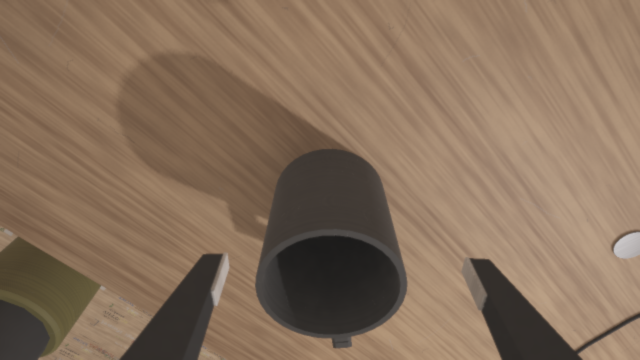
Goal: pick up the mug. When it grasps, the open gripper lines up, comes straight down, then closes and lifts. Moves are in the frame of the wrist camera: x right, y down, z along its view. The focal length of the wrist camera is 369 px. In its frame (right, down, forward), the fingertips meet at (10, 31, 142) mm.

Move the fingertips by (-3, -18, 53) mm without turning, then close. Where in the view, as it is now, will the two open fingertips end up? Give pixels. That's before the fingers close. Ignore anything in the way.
(248, 203) and (418, 206)

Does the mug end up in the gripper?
No
